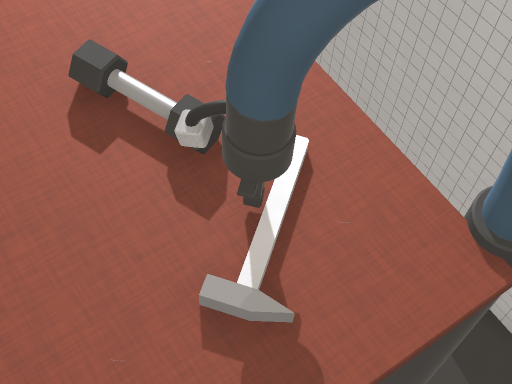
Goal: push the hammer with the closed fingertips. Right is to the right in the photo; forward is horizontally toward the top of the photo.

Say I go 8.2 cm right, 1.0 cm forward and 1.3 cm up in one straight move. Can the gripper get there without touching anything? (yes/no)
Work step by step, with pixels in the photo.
Path of the gripper's tip: [253, 199] to [325, 188]
Height above the table: 1.1 cm to 2.4 cm
After 0.6 cm, a finger hits the hammer at [266, 202].
Answer: no
